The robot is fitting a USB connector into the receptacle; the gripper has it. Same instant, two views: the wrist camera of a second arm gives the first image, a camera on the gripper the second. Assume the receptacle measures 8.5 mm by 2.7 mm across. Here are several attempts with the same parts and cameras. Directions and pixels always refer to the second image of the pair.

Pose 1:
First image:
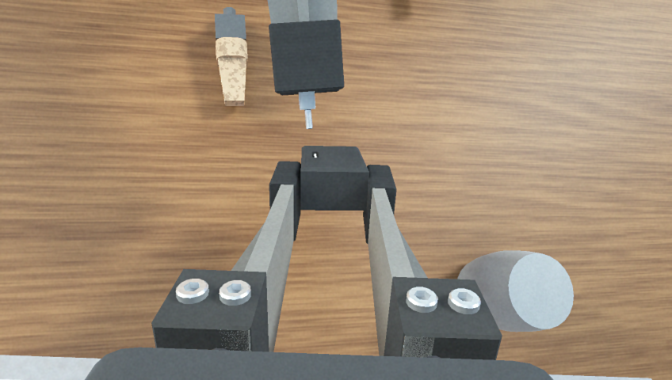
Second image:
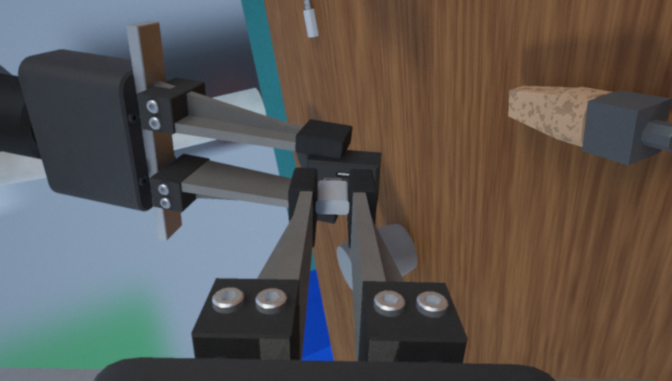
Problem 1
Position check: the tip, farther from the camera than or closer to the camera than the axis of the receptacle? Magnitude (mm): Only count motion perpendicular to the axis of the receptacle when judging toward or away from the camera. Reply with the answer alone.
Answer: 1.3 mm closer
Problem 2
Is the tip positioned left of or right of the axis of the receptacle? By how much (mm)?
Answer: 4.2 mm left
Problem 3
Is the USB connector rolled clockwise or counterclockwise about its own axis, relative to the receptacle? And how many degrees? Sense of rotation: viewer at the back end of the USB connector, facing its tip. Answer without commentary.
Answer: 0 degrees
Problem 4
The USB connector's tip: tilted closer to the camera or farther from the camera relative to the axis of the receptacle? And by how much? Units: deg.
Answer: 8 degrees farther
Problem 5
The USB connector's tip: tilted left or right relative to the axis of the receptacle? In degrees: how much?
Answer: 7 degrees left
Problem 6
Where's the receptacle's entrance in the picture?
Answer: [345, 175]

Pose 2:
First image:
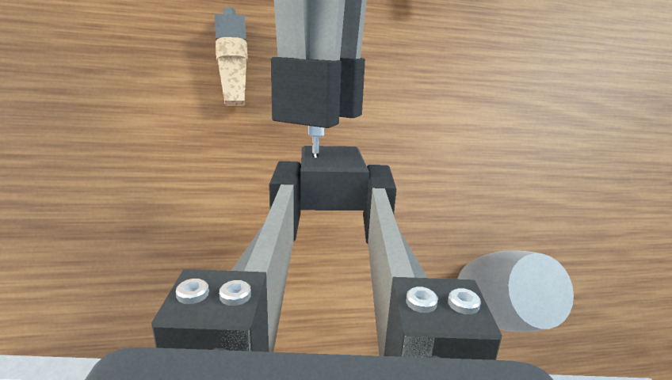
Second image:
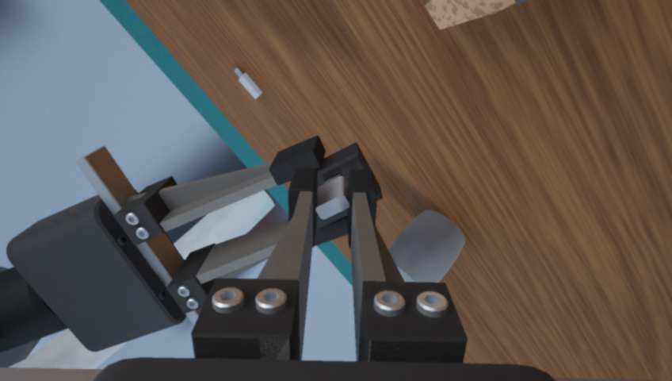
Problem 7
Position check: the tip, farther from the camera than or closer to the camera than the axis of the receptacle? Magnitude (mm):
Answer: 0.0 mm
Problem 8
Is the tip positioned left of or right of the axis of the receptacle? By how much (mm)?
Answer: 0.0 mm
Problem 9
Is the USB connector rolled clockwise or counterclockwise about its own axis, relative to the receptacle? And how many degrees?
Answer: 0 degrees
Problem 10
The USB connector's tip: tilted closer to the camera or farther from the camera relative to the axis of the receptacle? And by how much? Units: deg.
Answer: 0 degrees
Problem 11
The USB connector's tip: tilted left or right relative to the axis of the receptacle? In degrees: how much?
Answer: 0 degrees
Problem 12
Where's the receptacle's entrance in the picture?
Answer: [333, 179]
